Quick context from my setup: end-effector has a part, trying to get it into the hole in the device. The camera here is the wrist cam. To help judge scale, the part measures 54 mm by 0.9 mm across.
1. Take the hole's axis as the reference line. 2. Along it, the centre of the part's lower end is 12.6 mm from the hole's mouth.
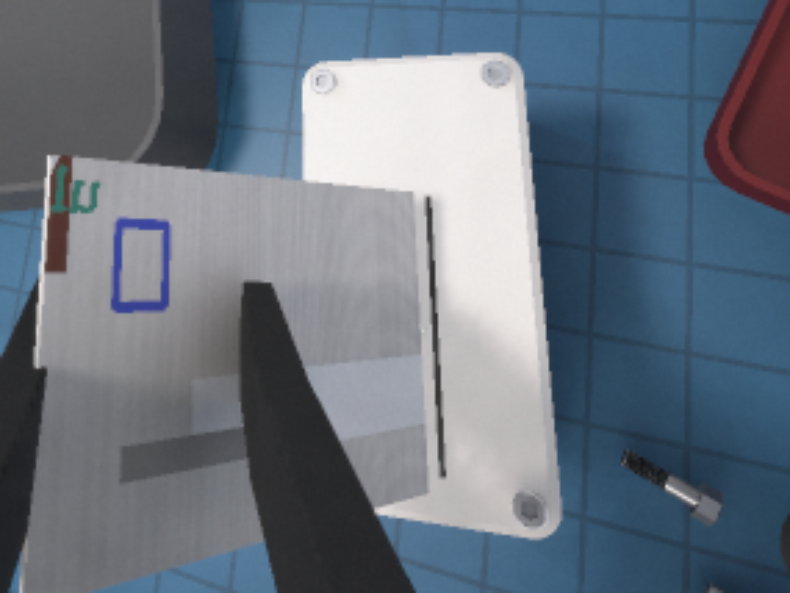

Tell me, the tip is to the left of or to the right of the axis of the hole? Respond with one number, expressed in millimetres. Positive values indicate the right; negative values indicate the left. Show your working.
Tip at (419, 335), hole at (435, 329)
Gap along the axis ≈ 12.6 mm
Pushed straight in, it lands at (426, 331)
Its miss has a component of 8.6 px to the left
Scale that way ≈ 5.08 px/mm
Offset = 8.6 / 5.08 = 1.7 mm
Answer: -1.7
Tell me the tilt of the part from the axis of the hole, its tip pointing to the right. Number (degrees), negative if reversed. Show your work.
Tip at (419, 335)
50 mm back along its center line: (234, 350)
If it were straight, that would be at (377, 357)
The difference has a component of 151.2 px to the left
At about 6.71 px/mm, that's 151.2 / 6.71 = 22.5 mm
Its tail end leans asin(22.5 / 50) = 27° that way, so its tip points to the right
Answer: 27
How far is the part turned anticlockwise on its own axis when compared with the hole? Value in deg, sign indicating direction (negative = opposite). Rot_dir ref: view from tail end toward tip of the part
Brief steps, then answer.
Across its tip, its midline runs from (412, 199) to (427, 484)
Matched to the hole, that would run from (411, 199) to (427, 484)
So it's rolled about 0°
Answer: 0
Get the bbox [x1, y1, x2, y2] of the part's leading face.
[410, 199, 429, 484]
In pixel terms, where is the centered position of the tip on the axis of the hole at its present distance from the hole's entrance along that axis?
(428, 333)
